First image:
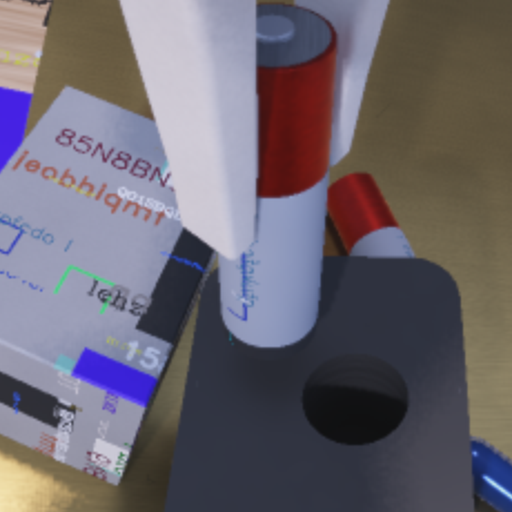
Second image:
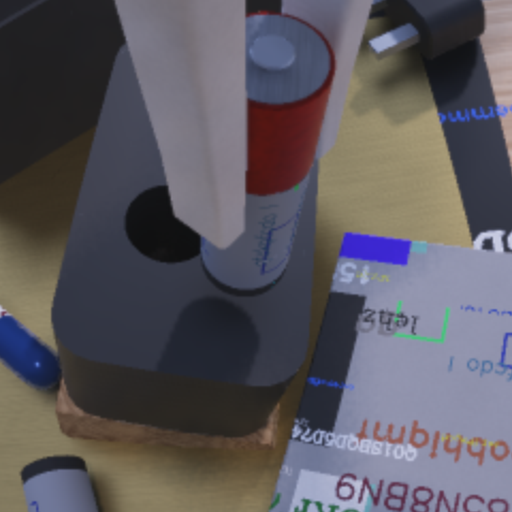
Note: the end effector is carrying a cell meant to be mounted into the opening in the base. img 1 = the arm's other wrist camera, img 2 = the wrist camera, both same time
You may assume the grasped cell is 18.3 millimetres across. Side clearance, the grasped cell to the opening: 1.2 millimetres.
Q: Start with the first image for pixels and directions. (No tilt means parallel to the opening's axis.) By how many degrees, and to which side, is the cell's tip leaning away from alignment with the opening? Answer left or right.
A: 4.6 degrees, left

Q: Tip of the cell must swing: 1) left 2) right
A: 2

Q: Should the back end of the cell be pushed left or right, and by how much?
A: Left, 4.6°

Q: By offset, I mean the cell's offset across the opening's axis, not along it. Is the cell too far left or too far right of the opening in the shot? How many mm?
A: Left, 15.8 mm

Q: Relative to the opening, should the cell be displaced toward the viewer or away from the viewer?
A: Toward the viewer

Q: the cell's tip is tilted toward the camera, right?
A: yes
